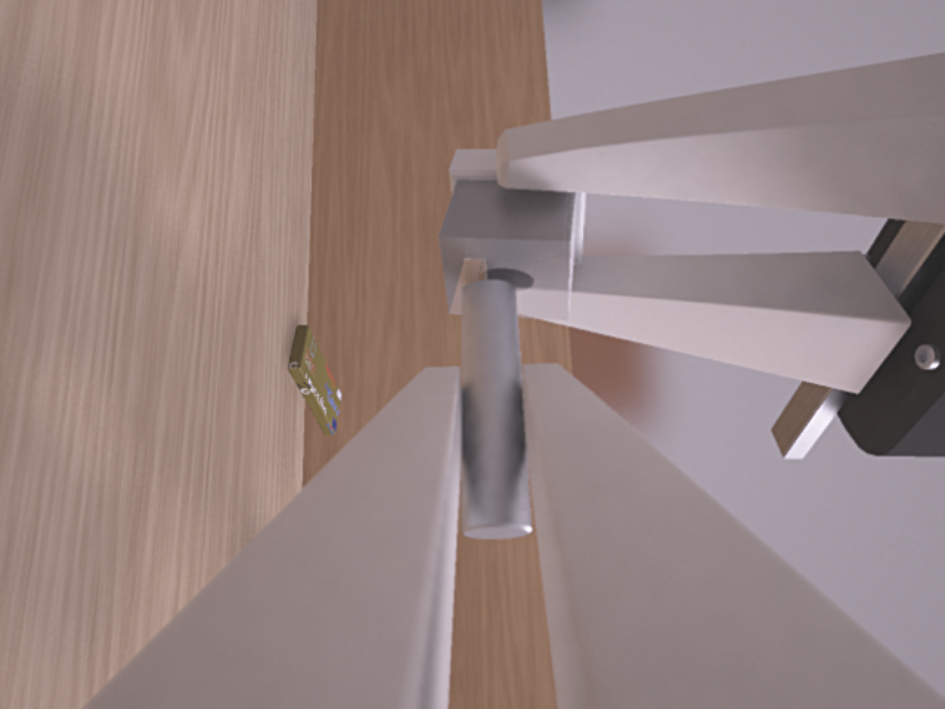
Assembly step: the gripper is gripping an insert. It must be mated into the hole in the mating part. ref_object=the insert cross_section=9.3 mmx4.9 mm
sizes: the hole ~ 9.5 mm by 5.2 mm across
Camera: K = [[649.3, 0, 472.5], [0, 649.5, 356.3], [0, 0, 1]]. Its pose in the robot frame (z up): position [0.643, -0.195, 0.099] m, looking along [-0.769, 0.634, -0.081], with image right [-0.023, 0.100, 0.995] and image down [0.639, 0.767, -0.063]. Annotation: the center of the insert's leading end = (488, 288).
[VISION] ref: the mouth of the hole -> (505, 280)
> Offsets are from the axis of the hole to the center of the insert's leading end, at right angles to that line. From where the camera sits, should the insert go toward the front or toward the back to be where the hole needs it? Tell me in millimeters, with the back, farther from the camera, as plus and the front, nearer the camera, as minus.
-1.8 mm
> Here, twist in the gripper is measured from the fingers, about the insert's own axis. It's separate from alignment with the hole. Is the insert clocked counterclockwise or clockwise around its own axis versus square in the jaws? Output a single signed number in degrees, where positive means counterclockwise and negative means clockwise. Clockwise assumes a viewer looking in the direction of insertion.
0.0
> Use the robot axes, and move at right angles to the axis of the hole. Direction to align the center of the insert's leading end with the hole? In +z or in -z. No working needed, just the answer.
+z
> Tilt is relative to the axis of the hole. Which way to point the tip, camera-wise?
Away from the camera.
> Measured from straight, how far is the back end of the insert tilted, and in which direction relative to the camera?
5.5°, away from the camera
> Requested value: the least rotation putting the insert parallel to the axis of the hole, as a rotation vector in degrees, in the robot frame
[-2, 9, -8]
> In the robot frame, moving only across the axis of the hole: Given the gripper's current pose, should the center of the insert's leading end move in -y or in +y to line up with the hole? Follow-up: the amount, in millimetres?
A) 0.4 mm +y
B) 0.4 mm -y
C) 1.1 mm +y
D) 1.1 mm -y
D
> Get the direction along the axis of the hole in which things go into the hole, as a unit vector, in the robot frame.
[-0.98, -0.11, 0.15]
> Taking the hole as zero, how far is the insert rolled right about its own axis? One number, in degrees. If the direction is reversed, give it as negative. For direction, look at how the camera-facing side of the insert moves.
2.7
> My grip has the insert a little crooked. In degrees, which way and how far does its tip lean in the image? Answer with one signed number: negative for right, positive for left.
10.8°
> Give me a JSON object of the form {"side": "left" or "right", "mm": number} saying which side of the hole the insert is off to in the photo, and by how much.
{"side": "left", "mm": 2.6}
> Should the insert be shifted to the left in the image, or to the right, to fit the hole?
It should be shifted to the right.
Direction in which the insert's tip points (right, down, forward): [-0.01, -0.81, 0.59]
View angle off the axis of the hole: 40.6°
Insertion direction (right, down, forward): [0.16, -0.72, 0.67]
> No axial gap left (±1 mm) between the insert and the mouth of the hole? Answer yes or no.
Yes
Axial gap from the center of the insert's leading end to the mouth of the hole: 0.9 mm
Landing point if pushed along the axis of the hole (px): (489, 284)
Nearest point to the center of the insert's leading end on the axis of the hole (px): (505, 283)
